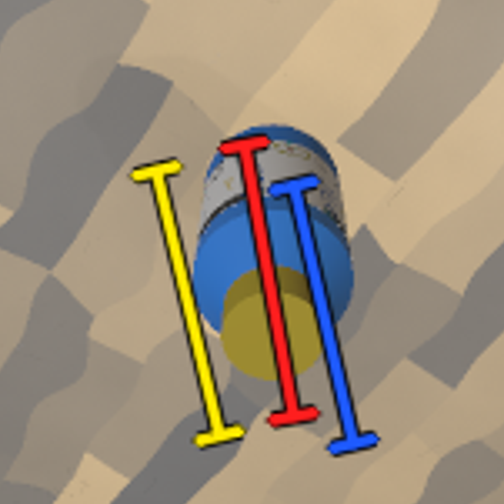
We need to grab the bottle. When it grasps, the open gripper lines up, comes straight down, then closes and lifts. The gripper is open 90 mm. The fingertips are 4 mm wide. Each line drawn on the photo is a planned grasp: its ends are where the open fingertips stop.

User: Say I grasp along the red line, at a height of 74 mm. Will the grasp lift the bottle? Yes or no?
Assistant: Yes
